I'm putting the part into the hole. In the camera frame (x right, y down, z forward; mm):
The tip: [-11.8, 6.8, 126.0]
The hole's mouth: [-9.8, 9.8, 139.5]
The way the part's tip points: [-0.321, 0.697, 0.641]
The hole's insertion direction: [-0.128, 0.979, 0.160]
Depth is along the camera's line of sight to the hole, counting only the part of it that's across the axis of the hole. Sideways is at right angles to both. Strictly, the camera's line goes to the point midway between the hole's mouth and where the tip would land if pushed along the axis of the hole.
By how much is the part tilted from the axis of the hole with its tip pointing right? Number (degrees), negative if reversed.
-11
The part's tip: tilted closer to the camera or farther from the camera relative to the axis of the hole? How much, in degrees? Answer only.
33° farther
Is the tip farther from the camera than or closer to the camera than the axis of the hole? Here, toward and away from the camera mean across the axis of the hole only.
closer
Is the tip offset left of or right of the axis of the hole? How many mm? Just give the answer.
3.3 mm left
